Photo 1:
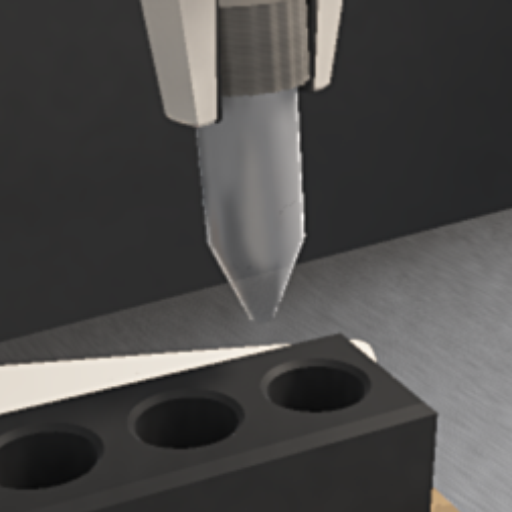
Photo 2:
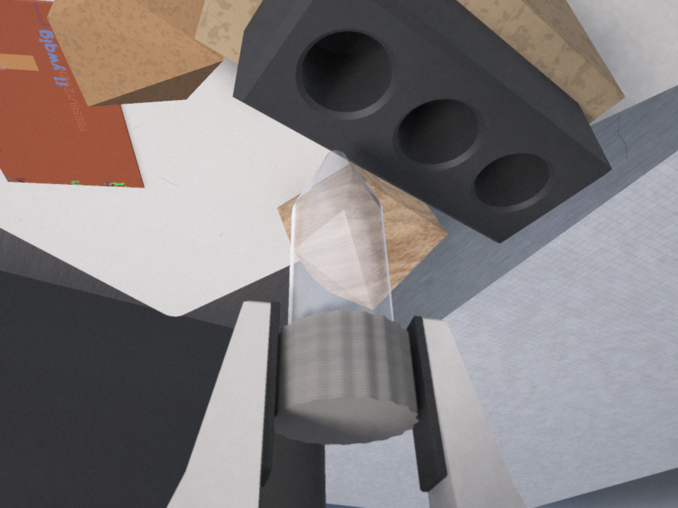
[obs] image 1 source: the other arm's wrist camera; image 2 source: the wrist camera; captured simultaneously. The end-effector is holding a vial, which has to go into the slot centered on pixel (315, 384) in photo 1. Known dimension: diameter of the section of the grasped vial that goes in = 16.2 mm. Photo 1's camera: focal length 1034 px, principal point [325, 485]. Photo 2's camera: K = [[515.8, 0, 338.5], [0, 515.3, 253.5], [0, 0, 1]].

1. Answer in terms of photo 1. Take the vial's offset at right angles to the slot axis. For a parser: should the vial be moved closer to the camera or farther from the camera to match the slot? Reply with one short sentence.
It should be moved closer to the camera.
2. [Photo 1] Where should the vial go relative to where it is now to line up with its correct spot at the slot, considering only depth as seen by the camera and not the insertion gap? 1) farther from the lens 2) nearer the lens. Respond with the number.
2
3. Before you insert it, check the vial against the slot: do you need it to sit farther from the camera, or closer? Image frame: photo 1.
Closer
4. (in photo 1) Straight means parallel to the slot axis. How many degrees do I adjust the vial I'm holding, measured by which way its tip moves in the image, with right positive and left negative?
-2°
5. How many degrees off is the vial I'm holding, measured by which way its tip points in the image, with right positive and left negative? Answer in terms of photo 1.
2°
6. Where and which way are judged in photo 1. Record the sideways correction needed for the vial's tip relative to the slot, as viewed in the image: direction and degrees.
Left, 2°
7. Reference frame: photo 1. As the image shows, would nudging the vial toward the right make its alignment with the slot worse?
No
